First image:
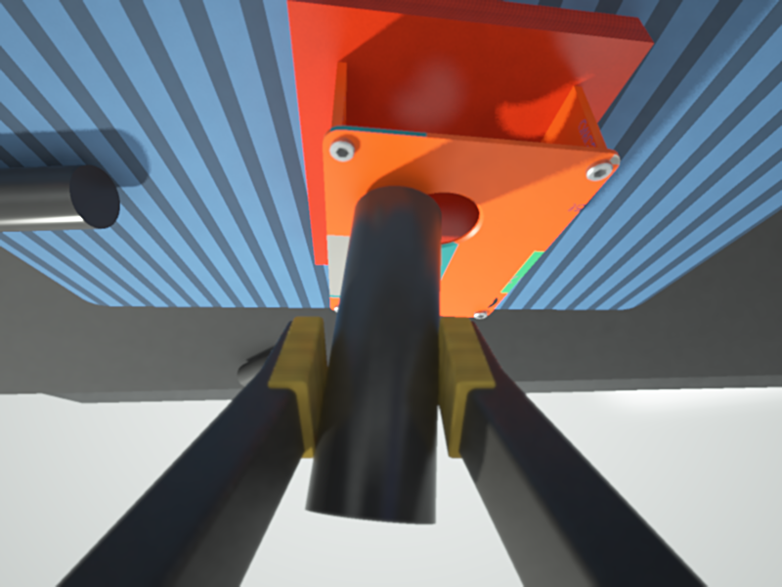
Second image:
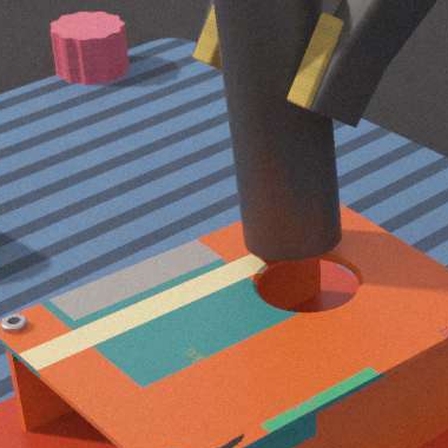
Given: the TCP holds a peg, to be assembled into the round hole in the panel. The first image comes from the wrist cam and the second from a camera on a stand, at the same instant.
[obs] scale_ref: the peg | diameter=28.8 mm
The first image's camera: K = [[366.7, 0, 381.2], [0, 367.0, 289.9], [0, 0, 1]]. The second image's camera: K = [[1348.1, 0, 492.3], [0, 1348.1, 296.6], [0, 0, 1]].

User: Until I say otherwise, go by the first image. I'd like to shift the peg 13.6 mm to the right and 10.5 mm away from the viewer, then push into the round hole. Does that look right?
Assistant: No. Swing the peg's rear end 5 deg to the right, pivoting on its tip. Then make that move, and slide it straight in.
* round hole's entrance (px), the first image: [438, 223]
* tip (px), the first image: [397, 217]
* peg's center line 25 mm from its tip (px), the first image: [391, 284]
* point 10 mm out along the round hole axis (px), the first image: [440, 246]
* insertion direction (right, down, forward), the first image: [0.00, -0.88, 0.47]
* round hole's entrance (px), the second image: [308, 281]
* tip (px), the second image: [293, 237]
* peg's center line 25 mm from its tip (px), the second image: [285, 159]
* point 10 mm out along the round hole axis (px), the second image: [307, 251]
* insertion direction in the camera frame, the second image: [-0.05, 0.83, 0.56]
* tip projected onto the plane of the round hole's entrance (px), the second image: [293, 250]
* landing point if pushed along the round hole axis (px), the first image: [397, 206]
